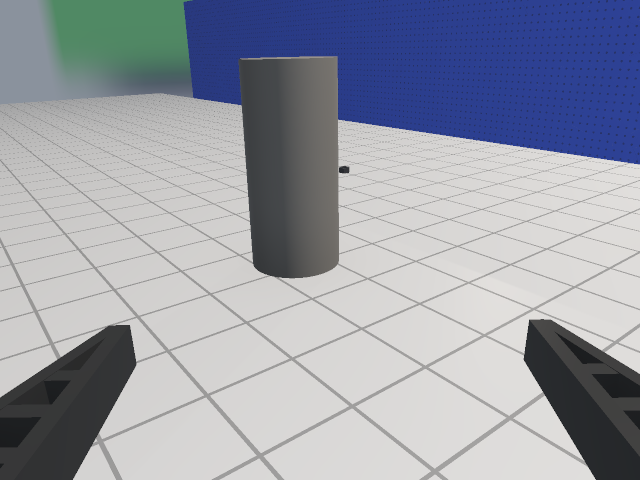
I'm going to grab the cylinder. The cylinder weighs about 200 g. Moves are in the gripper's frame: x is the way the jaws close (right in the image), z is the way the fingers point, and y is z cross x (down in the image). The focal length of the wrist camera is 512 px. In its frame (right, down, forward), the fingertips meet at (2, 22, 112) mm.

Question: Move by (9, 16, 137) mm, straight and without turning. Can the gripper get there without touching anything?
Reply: Yes
